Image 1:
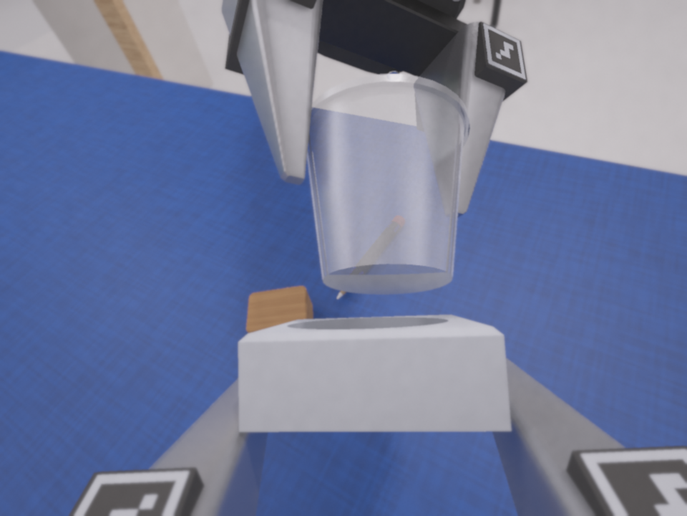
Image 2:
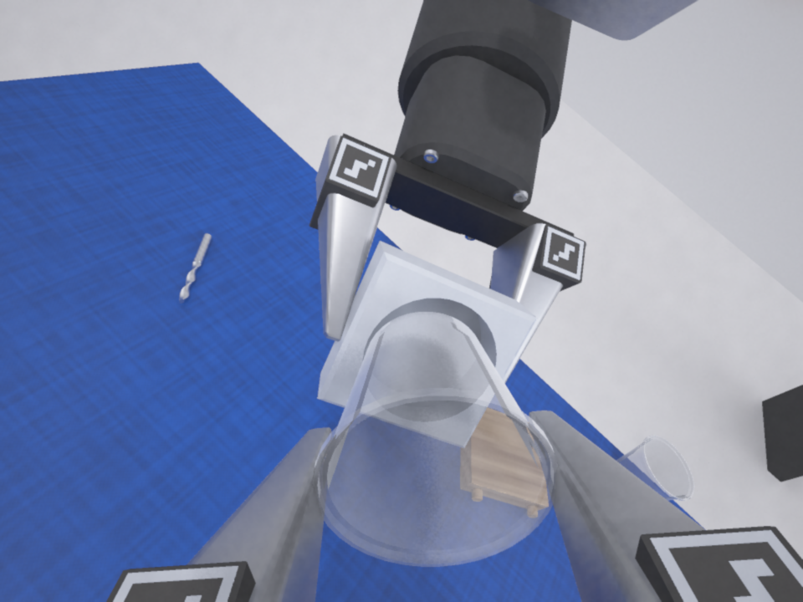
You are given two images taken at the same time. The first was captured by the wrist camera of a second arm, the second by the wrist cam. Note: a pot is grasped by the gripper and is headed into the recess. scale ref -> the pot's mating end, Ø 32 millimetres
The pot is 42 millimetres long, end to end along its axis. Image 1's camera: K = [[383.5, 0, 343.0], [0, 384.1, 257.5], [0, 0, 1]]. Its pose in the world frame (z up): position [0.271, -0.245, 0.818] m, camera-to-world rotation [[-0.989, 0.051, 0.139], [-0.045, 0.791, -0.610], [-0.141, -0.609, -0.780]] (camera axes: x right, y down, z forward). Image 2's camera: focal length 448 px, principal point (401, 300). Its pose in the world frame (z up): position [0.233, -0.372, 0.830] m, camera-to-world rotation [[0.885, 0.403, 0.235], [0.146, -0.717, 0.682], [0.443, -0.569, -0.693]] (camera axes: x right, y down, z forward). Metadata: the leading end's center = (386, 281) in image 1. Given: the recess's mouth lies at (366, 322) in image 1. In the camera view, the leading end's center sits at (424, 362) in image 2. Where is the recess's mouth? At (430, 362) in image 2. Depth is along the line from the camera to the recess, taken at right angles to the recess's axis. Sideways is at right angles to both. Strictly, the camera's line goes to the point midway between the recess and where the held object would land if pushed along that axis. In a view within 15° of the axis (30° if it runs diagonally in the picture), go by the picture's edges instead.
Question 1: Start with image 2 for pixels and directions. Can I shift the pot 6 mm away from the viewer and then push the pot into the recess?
No. Swing the pot's back end 9.0 deg to the right and 7.2 deg toward the viewer, pivoting on its leading end. Then make that move, and slide it straight in.
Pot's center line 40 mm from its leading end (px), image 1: (382, 142)
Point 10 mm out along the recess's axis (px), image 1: (365, 283)
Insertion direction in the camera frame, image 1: [0.04, 0.99, -0.10]
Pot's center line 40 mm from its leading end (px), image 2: (434, 482)
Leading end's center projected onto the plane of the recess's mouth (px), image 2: (418, 347)
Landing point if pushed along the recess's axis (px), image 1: (388, 322)
